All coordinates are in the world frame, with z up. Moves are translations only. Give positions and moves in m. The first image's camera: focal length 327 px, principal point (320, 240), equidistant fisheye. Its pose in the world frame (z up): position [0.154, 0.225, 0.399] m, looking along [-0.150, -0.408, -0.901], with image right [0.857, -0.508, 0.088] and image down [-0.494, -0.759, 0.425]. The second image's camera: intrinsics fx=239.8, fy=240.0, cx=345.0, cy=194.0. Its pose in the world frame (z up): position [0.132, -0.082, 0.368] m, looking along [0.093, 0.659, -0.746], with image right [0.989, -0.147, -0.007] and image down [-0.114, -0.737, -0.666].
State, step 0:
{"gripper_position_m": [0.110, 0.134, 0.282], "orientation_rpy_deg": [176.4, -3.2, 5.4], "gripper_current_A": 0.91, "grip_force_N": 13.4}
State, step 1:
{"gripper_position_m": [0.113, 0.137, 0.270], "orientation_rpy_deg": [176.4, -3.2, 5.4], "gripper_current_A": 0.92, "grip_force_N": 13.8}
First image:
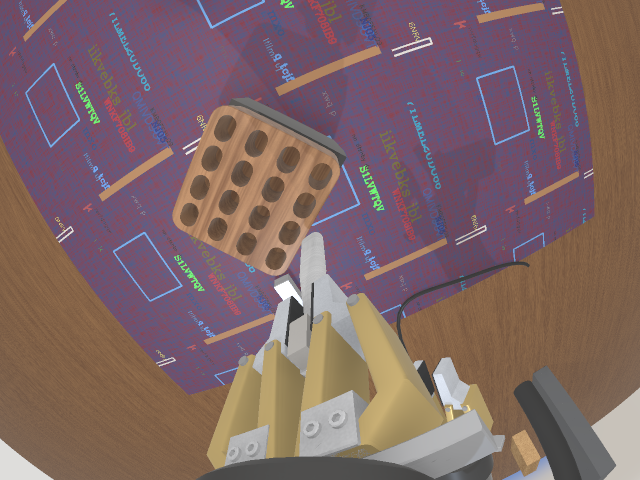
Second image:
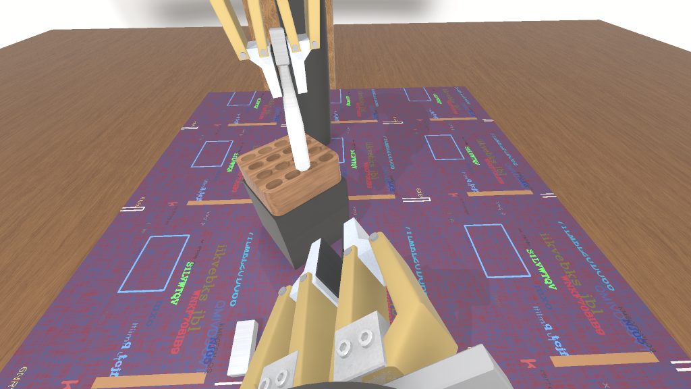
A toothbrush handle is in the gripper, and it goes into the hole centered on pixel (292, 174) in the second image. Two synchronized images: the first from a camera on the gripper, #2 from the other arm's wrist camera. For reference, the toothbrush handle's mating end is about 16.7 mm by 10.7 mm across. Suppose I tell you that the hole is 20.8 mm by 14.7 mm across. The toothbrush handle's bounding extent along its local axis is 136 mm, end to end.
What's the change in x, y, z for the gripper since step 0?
[0.003, 0.003, -0.012]
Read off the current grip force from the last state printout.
13.8 N
